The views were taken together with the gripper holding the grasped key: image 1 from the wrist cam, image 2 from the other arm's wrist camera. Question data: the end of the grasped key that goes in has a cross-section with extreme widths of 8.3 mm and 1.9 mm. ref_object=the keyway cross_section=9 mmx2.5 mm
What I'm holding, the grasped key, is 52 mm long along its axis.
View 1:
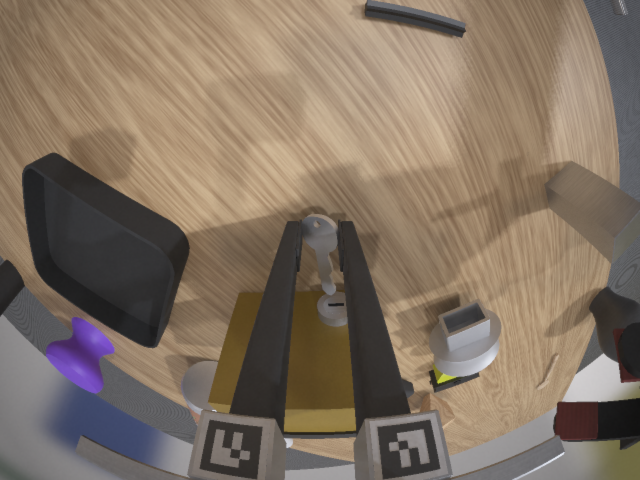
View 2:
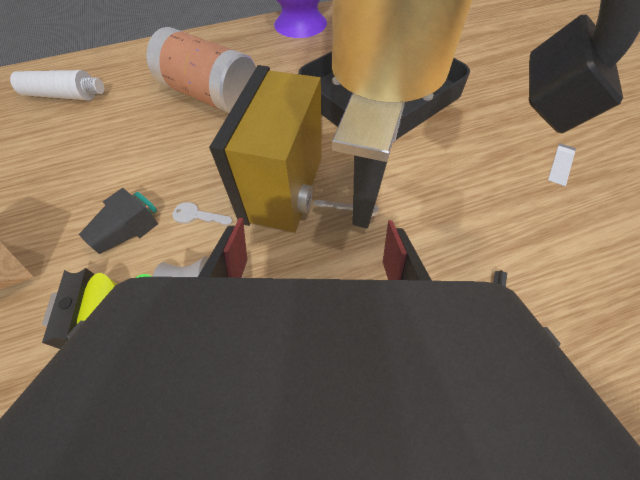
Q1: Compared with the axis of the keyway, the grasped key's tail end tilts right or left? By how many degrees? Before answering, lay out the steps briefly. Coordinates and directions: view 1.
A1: Leading end at (330, 293)
50 mm back along its center line: (317, 218)
If it were straight, that would be at (326, 217)
The difference has a component of 9.0 px left
At about 2.1 px/mm, that's 9.0 / 2.1 = 4.3 mm
Its tail end leans asin(4.3 / 50) = 5° that way, so its leading end points right
Answer: left, 5°
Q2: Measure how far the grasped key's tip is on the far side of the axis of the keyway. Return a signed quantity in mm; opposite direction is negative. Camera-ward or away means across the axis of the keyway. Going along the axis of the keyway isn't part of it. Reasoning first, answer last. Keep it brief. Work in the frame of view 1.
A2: View 1: leading end at (330, 293), keyway at (336, 304)
View 2: leading end at (313, 202), keyway at (309, 199)
Let g be the gap along the axis, d the offset away from view 1's camera, and s the offset to the right in view 1
s ≈ -3.1 mm
In view 1 it looks 6.5 mm out along the axis: 0.68 g + 0.73 d + 0.01 s = 6.5
In view 2 it looks 4.2 mm out along the axis: 0.98 g + 0.16 d - 0.12 s = 4.2
Solving: g = 2.9 mm, d = 6.3 mm
Answer: 6.3
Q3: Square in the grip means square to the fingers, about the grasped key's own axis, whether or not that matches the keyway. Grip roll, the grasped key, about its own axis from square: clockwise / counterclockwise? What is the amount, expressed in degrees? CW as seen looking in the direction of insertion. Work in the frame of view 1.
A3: clockwise, 30°
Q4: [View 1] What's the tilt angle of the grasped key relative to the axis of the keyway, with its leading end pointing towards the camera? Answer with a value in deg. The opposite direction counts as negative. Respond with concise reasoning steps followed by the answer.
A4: If it were straight, the grasped key would be seen about 46° from end-on
It's seen about 46° from end-on
Its tail end leans 46 - 46 = 0°
Answer: 0
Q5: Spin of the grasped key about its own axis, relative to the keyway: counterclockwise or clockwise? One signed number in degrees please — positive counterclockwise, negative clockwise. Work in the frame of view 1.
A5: -30
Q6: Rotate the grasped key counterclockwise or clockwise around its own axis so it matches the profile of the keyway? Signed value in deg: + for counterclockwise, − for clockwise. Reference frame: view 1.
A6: 30
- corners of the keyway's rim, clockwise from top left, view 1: (328, 303), (343, 302), (344, 305), (328, 306)
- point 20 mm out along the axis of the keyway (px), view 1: (335, 278)
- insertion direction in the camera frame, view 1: [0.06, 0.84, 0.54]
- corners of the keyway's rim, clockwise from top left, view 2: (310, 194), (310, 196), (307, 205), (307, 203)
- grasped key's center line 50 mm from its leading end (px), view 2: (376, 210)
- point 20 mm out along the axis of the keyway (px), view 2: (334, 204)
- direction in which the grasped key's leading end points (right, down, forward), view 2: [-0.98, -0.14, 0.10]
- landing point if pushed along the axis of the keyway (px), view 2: (310, 201)
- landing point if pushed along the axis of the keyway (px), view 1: (330, 297)
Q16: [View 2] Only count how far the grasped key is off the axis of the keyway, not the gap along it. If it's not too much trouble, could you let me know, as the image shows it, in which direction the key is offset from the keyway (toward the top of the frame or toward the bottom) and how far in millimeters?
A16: Toward the bottom of the frame, 1.3 mm
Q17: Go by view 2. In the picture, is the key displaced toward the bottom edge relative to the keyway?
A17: Yes
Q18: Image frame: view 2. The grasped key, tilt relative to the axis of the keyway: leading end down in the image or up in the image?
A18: down
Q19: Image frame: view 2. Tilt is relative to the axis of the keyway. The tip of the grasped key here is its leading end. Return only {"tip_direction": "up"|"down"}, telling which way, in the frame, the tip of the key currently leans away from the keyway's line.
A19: {"tip_direction": "down"}
